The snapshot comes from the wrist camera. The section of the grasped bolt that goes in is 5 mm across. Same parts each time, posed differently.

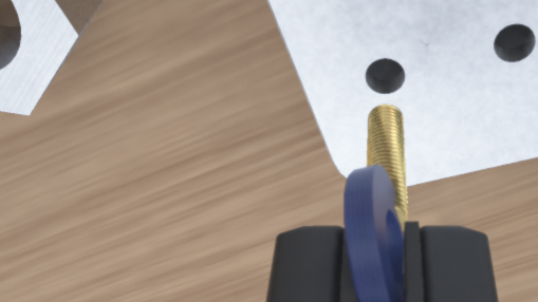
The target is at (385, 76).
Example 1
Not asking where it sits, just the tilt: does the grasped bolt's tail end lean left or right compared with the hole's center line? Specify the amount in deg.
0.0°
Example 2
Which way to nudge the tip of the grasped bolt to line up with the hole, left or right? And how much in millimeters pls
0 mm
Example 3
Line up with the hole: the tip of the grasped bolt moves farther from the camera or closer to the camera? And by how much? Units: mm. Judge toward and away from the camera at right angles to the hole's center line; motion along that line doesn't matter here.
0 mm
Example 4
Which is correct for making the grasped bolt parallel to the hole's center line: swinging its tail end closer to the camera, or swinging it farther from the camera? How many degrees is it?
0.0°
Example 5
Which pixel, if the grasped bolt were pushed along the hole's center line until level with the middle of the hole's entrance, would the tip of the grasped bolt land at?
(385, 76)

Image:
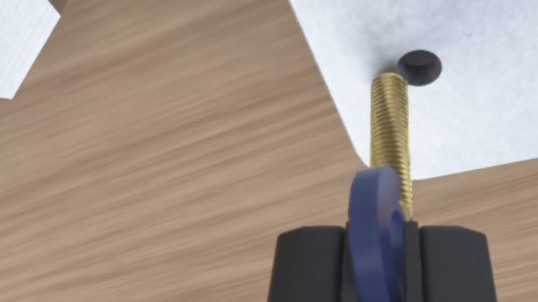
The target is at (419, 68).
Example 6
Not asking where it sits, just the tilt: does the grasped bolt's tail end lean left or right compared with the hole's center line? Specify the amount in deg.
0.0°
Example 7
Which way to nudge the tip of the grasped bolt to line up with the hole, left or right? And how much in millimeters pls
right, 4 mm
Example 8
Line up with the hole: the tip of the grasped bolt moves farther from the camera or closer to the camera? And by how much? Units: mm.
closer, 3 mm
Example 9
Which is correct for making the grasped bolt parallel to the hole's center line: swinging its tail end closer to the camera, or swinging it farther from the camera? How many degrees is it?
0.0°
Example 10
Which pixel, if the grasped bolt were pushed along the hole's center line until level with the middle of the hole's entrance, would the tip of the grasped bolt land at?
(389, 85)

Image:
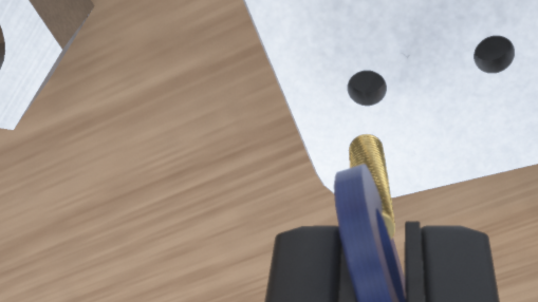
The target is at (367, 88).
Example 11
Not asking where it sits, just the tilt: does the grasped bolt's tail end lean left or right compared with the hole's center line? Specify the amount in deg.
right, 2.7°
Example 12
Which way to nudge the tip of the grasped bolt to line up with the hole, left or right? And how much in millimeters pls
0 mm
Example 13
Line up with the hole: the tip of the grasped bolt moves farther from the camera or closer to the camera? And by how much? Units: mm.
closer, 3 mm
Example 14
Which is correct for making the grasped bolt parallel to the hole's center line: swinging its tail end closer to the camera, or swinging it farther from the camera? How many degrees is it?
farther, 8.1°
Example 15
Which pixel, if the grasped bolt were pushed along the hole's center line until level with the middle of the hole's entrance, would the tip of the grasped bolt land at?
(366, 107)

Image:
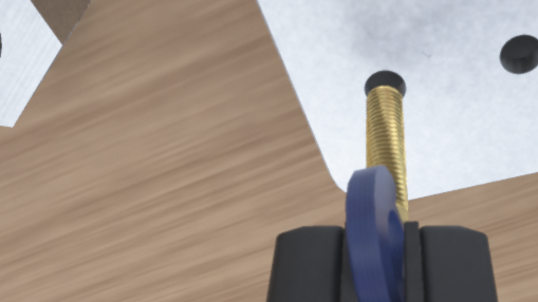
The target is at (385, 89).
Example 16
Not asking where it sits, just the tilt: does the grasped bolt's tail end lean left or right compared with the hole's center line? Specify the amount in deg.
right, 0.5°
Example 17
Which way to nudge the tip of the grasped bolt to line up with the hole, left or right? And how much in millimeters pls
0 mm
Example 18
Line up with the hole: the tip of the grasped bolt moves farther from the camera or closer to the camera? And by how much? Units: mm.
farther, 2 mm
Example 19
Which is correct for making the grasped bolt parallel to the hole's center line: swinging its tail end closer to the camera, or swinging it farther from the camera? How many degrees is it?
closer, 4.7°
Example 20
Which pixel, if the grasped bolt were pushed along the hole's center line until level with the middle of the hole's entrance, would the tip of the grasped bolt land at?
(384, 78)

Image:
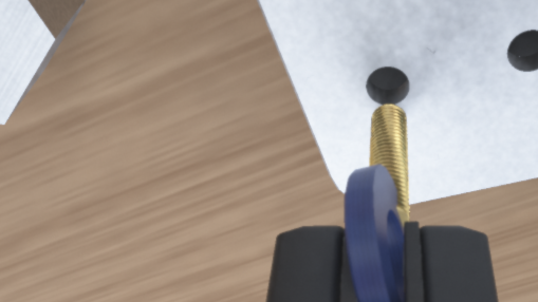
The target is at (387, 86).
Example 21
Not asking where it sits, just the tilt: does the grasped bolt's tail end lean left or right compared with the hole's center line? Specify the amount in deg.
0.0°
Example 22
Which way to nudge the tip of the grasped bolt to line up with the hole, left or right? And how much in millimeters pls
0 mm
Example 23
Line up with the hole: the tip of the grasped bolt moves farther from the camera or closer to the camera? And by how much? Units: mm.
closer, 4 mm
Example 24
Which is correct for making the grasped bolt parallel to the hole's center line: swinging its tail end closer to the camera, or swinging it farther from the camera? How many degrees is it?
0.0°
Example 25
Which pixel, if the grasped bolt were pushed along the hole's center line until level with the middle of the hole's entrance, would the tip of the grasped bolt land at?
(389, 109)

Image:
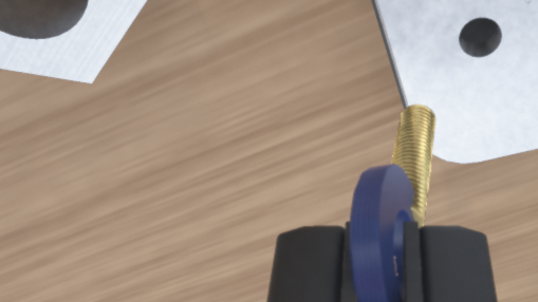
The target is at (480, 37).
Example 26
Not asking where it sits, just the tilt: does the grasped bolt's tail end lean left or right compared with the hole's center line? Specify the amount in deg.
left, 6.9°
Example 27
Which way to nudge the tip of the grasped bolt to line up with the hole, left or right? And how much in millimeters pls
right, 10 mm
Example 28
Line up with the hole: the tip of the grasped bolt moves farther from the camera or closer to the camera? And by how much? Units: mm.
closer, 5 mm
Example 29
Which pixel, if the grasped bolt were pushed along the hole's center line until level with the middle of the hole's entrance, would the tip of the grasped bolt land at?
(415, 84)
